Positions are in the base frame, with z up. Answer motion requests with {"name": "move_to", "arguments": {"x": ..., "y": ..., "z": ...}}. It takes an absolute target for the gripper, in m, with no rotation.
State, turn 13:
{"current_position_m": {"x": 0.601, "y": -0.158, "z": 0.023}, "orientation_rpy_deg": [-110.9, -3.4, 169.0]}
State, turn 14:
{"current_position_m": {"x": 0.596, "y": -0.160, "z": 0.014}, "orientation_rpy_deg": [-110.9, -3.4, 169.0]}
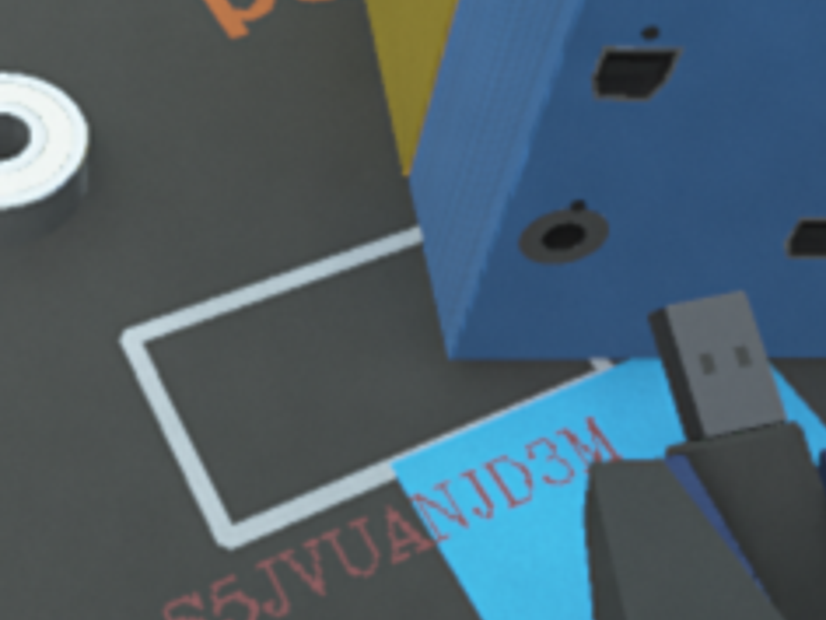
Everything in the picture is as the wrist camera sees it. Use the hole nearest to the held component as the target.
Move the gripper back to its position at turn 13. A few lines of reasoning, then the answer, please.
Now at {"x": 0.596, "y": -0.160, "z": 0.014}
Move by {"x": 0.005, "y": 0.002, "z": 0.009}
x: 0.596 + 0.005 = 0.601
y: -0.160 + 0.002 = -0.158
z: 0.014 + 0.009 = 0.023
Answer: {"name": "move_to", "arguments": {"x": 0.601, "y": -0.158, "z": 0.023}}
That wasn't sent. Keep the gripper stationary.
{"name": "move_to", "arguments": {"x": 0.596, "y": -0.160, "z": 0.014}}
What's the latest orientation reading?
[-110.9, -3.4, 169.0]
